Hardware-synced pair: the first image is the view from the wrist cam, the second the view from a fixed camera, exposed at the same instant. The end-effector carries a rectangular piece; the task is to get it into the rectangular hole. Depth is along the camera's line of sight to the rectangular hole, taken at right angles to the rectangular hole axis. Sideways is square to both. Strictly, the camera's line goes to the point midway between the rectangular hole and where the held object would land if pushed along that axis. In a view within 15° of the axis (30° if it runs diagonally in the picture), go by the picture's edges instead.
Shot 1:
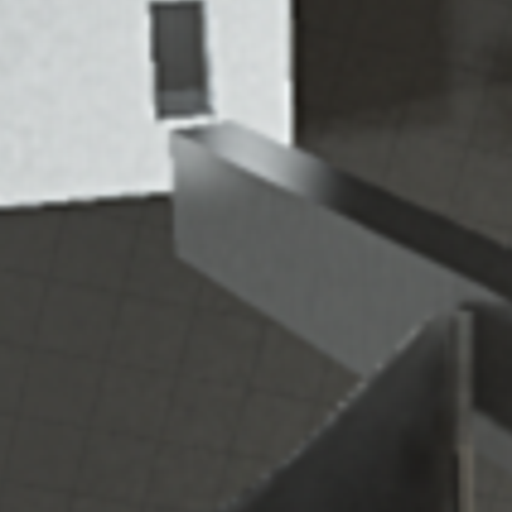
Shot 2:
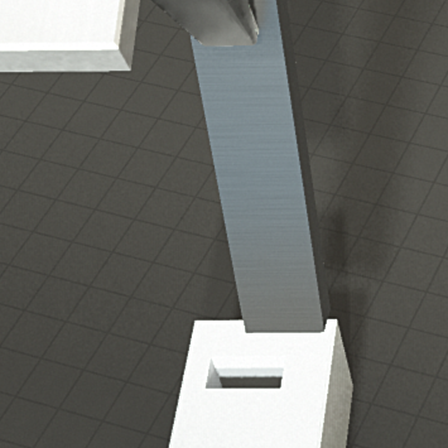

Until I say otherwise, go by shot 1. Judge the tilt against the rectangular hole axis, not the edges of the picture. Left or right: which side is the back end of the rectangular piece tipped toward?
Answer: Right

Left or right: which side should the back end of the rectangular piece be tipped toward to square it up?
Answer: Left

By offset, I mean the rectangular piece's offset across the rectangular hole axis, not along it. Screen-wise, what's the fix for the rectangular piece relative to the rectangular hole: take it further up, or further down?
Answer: Take it further up on the screen.

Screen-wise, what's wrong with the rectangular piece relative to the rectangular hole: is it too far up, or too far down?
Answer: It's too far down on the screen.

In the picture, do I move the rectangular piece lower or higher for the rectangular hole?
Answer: Move it higher in the picture.
